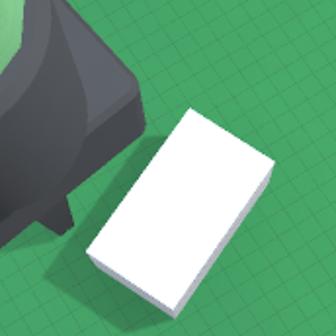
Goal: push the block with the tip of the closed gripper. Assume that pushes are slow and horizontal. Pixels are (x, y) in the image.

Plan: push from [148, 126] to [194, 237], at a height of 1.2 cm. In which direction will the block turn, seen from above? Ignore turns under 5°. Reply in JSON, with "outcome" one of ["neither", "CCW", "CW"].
{"outcome": "CW"}
